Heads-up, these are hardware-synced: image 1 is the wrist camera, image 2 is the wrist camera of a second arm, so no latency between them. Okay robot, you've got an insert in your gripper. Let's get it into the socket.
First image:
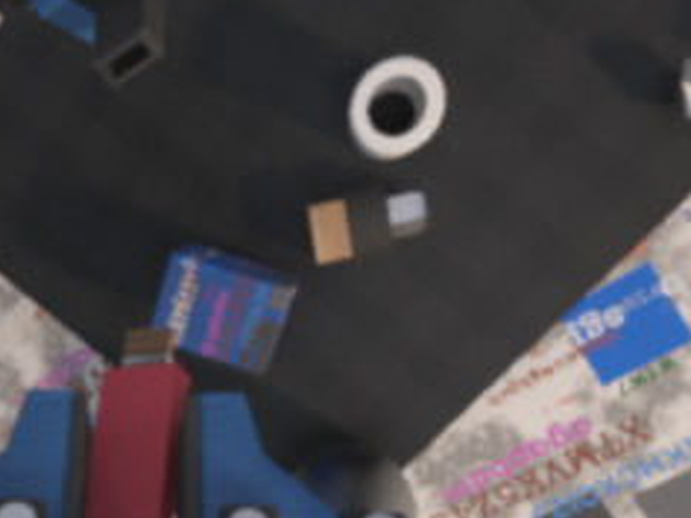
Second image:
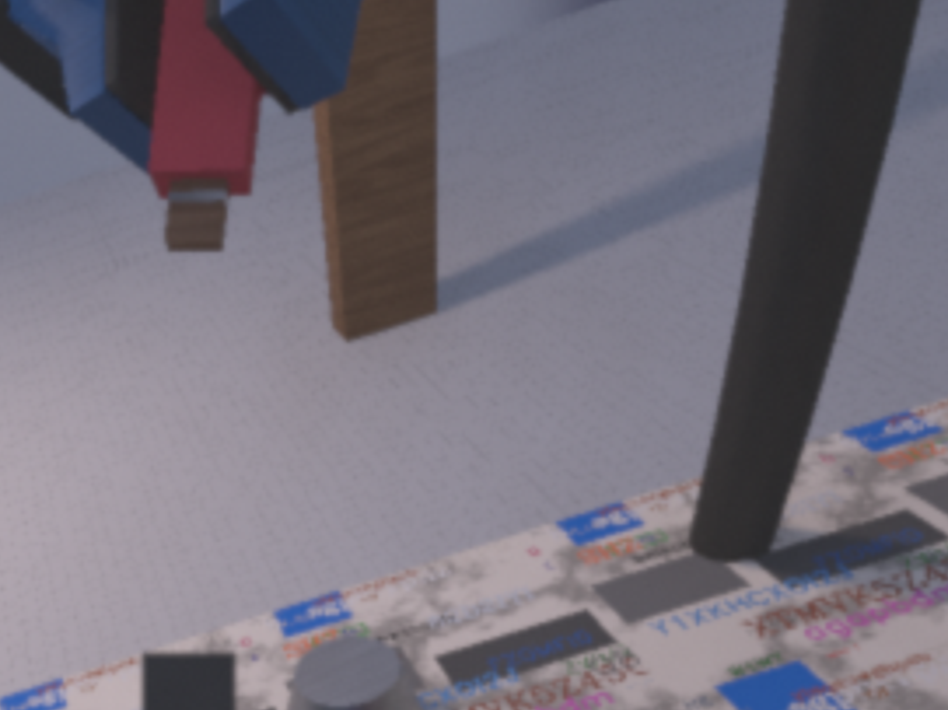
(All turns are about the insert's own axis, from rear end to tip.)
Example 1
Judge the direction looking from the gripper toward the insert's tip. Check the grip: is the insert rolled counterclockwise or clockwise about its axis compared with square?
Counterclockwise
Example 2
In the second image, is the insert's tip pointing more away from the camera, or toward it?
Toward
